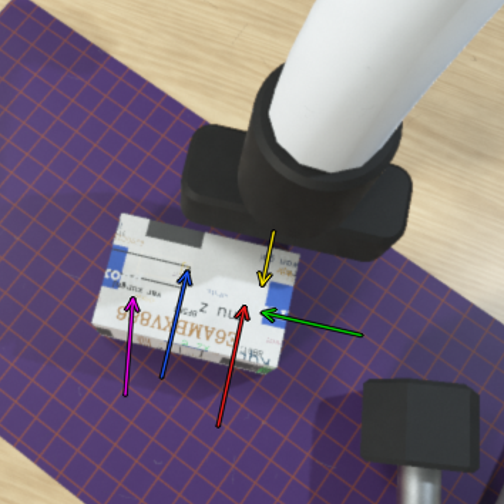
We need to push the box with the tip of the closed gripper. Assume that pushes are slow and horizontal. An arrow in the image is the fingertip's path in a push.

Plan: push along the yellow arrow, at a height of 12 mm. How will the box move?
It slides, and turns clockwise by about 10° (seen from above).
